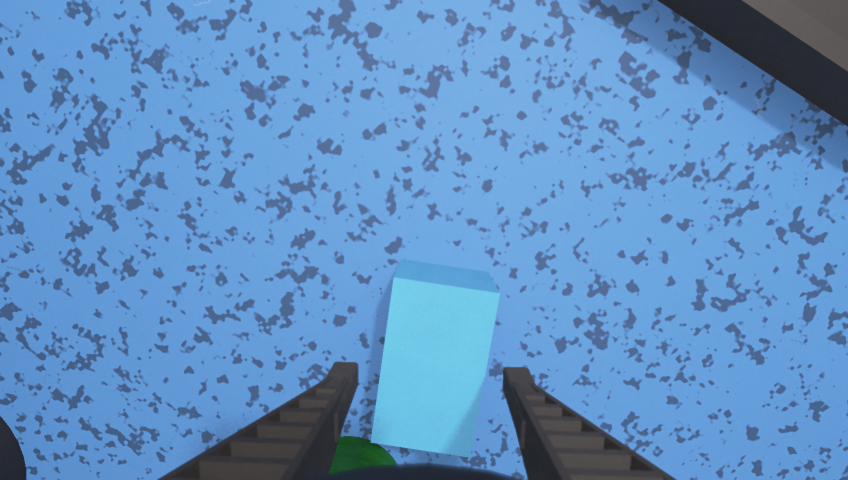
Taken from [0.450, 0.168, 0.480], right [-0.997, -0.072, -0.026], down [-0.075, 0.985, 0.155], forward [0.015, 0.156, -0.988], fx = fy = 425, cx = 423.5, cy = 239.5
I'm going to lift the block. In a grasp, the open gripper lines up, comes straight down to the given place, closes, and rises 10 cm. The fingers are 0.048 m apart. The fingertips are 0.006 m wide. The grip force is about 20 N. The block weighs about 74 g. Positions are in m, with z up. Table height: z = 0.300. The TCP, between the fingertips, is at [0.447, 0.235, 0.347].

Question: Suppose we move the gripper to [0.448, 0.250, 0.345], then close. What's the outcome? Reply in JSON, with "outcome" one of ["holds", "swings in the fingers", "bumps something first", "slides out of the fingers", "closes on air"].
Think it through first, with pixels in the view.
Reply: Open fingertips: [354, 413] and [493, 418]
Their height above the table: 0.045 m
Way in: clear.
Between the pads: nothing. They close 0.012 m short of it.
Answer: {"outcome": "closes on air"}
